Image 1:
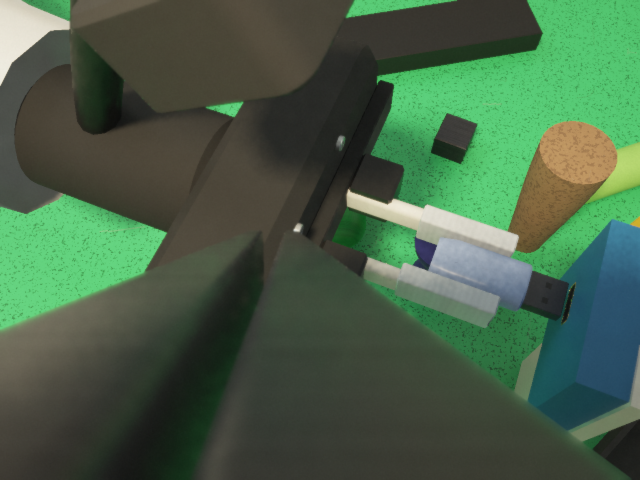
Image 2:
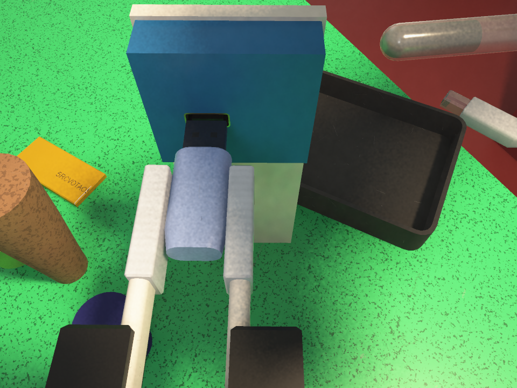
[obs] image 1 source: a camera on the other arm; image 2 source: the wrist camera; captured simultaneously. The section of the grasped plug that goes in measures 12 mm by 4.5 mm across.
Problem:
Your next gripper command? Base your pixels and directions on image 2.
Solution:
It's lined up and straight, so guide it straight in.
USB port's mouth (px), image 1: (568, 303)
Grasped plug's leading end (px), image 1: (562, 302)
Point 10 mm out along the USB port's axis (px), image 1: (536, 292)
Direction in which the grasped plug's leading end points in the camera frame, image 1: [0.92, 0.33, -0.19]
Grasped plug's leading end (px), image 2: (207, 124)
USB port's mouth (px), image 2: (207, 120)
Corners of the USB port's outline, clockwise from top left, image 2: (185, 114), (227, 114), (229, 126), (187, 125)
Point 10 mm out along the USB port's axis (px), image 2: (204, 146)
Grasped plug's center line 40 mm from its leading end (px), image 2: (194, 246)
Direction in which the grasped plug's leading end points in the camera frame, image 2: [0.01, -0.85, 0.53]
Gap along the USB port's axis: 1.7 mm
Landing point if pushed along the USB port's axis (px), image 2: (207, 120)
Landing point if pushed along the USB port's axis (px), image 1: (568, 304)
